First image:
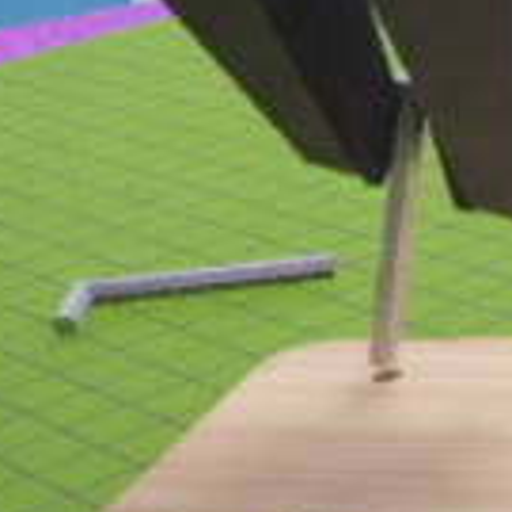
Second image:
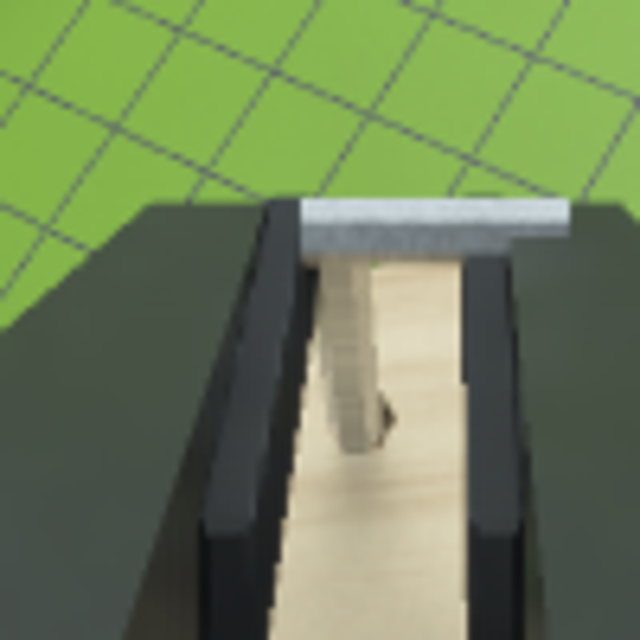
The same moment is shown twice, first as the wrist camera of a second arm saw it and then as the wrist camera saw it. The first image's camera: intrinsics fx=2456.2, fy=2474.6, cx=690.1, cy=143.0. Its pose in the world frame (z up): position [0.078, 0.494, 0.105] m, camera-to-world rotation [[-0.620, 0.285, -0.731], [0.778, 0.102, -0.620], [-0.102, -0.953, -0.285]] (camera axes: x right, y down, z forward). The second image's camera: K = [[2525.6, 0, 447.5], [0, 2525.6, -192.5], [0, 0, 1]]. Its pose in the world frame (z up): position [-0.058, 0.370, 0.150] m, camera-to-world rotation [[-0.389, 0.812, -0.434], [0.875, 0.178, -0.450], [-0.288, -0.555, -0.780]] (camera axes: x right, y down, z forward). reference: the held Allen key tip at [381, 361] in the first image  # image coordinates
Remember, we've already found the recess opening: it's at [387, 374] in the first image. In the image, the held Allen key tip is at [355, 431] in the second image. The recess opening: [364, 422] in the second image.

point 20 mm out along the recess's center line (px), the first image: [361, 203]
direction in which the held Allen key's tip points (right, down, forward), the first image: [-0.16, 0.89, 0.43]
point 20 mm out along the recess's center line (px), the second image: [253, 293]
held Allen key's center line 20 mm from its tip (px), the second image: [344, 323]
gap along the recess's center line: 2.2 mm
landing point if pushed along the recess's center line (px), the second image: [366, 444]
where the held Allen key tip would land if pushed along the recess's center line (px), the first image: [383, 379]
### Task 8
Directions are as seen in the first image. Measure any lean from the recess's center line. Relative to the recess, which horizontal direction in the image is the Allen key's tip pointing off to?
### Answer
Left
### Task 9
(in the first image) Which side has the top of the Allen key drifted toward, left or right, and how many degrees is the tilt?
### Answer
Right, 13°
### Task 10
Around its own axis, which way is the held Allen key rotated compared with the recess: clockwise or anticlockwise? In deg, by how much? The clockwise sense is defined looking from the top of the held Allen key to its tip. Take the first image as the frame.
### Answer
Can't tell exactly from this view: probably between 17° clockwise and 15° anticlockwise. I'd look again from closer, or from another side.
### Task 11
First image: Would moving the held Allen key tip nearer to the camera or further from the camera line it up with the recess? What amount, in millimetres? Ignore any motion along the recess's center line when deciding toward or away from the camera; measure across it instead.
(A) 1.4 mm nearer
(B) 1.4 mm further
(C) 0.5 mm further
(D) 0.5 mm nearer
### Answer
B
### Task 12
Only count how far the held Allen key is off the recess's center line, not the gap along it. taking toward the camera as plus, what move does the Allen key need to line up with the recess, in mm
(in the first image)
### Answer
-1.4 mm
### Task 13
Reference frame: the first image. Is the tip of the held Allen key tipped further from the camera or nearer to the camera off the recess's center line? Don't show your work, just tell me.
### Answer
further
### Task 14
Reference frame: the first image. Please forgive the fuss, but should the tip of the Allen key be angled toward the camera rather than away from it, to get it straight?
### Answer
Yes
